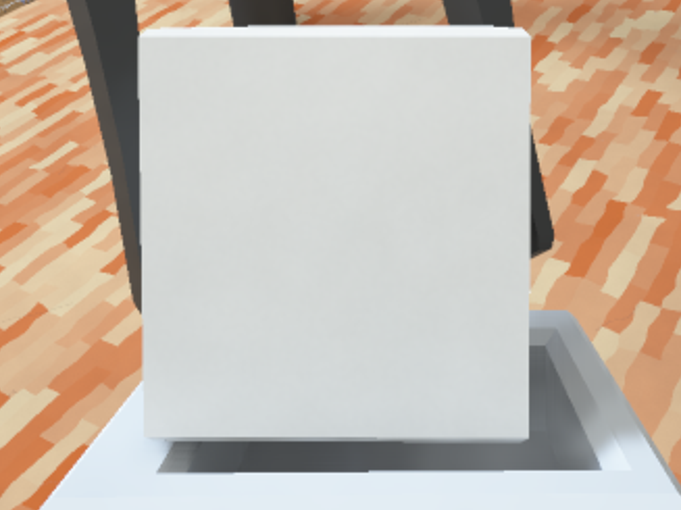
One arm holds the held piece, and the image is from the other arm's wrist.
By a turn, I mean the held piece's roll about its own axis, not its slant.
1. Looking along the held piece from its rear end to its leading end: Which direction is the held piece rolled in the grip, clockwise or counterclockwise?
Clockwise

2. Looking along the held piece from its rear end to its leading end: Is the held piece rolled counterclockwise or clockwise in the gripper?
Clockwise
